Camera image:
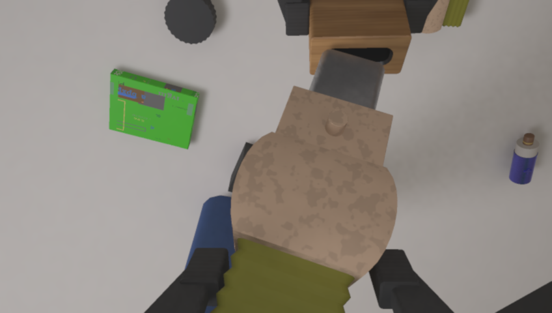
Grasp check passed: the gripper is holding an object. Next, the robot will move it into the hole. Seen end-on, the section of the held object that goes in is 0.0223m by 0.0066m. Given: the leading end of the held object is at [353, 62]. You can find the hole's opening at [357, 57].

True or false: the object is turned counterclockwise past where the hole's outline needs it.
False

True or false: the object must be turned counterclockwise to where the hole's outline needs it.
True

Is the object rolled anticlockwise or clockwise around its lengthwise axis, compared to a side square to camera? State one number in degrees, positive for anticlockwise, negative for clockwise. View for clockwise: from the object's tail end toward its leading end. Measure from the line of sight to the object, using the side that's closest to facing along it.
-2

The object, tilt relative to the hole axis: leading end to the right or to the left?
right

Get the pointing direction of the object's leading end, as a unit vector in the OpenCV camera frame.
[0.30, -0.82, 0.48]

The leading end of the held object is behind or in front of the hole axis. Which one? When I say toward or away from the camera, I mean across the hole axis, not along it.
in front

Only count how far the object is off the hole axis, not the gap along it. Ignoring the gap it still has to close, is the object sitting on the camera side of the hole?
Yes

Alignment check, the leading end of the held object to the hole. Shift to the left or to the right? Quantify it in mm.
right, 1.9 mm

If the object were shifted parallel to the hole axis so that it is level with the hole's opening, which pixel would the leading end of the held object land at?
[351, 51]

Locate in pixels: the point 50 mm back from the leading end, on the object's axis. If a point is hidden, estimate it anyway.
[315, 186]

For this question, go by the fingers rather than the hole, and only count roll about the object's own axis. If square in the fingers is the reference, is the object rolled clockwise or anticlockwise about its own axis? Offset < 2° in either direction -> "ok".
clockwise
